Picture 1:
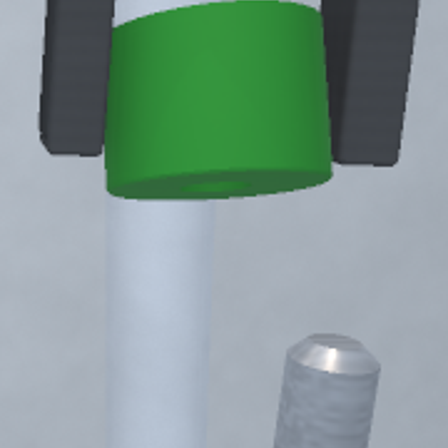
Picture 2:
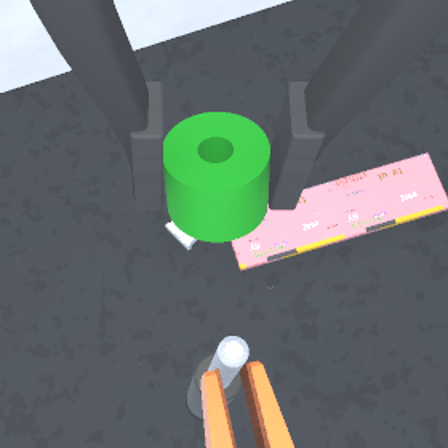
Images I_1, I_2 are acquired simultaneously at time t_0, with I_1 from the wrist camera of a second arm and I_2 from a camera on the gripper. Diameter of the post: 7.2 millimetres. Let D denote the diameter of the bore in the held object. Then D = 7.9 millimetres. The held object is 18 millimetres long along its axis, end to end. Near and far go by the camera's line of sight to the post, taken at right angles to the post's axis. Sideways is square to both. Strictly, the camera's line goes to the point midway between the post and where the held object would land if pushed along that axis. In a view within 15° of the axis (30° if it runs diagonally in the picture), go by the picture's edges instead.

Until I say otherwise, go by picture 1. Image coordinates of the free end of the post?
[335, 341]

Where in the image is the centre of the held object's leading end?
[215, 187]

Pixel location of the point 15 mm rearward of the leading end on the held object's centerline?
[208, 60]

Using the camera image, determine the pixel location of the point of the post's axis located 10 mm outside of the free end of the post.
[352, 229]

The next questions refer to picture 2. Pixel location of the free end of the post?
[233, 350]

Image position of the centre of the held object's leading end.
[217, 202]

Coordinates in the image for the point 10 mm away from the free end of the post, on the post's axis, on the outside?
[237, 343]

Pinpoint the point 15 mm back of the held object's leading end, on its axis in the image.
[215, 159]

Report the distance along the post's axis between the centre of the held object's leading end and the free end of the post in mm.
6.2 mm

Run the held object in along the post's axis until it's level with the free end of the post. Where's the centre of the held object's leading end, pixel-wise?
[215, 210]

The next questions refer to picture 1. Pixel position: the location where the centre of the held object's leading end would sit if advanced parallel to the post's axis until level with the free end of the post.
[209, 238]

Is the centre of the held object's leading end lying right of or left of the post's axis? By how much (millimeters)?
Left, 12.3 mm

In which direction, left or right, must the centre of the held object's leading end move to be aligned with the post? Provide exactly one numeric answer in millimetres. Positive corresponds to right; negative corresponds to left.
12.3

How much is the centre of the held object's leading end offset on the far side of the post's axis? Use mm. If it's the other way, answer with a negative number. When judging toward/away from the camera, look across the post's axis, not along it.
31.6

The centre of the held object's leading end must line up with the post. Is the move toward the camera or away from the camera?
Toward

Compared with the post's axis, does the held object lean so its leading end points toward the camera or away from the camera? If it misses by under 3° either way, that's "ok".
Toward

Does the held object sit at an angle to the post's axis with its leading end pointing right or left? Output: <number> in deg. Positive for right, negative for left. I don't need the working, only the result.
10

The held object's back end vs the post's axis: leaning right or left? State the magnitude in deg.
Left, 10°

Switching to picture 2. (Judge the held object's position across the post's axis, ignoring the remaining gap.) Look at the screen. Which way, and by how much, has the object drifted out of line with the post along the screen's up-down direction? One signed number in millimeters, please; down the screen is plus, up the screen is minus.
-33.7 mm

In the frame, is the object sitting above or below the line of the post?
Above
